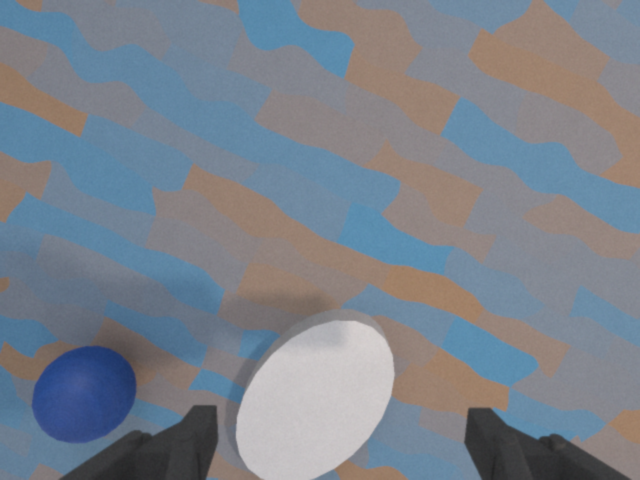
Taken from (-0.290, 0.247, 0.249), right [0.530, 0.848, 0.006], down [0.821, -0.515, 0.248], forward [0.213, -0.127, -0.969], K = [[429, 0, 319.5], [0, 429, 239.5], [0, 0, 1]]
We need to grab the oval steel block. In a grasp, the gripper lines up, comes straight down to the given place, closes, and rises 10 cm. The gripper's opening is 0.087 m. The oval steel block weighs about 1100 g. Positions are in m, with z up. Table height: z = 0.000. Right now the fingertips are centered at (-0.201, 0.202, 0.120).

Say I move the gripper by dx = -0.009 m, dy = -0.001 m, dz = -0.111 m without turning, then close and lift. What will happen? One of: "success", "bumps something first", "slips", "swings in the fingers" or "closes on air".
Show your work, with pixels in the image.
Open fingertips: (250, 290) and (396, 292)
Their height above the table: 0.009 m
Way in: clear.
Between the pads: nothing. They close 0.008 m to the side of it.
Answer: closes on air
